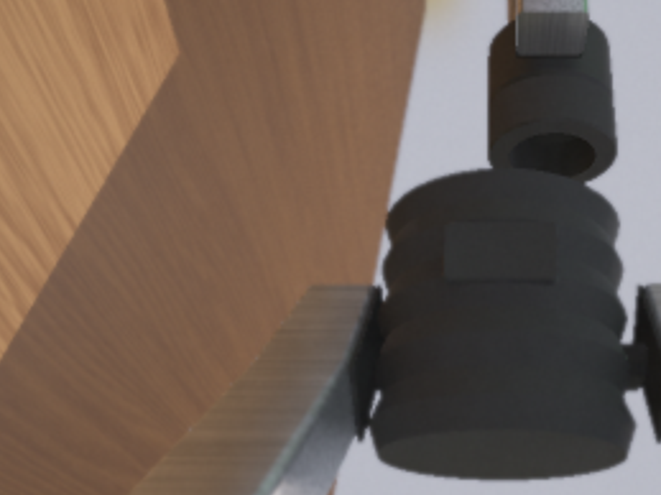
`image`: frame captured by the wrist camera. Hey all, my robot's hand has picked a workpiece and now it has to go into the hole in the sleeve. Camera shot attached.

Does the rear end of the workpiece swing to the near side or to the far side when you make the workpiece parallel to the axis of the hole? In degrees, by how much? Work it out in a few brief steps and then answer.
If it were straight, the workpiece would be seen about 60° from end-on
It's seen about 58° from end-on
Its rear end leans 60 - 58 = 2° to the near side, so its tip points to the far side
Final answer: Far side, 2°

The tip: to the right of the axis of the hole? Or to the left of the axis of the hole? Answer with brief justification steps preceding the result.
Tip at (502, 188), hole at (552, 157)
Gap along the axis ≈ 12.6 mm
Pushed straight in, it lands at (502, 120)
Its miss has a component of 49.0 px left
Scale that way ≈ 5.96 px/mm
Offset = 49.0 / 5.96 = 8.2 mm
Final answer: Left

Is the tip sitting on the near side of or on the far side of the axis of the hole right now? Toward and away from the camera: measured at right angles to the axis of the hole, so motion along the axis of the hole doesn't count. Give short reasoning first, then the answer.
Tip at (502, 188), hole at (552, 157)
Gap along the axis ≈ 12.6 mm
Pushed straight in, it lands at (502, 120)
Its miss has a component of 38.5 px to the near side
Scale that way ≈ 3.37 px/mm
Offset = 38.5 / 3.37 = 11.4 mm
Final answer: Near side

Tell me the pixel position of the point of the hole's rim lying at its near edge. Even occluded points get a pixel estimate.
(553, 132)

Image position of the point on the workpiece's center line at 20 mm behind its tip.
(502, 308)

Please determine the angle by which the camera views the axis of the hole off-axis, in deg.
58°

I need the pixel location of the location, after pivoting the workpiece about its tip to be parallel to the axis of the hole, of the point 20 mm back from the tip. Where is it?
(502, 310)
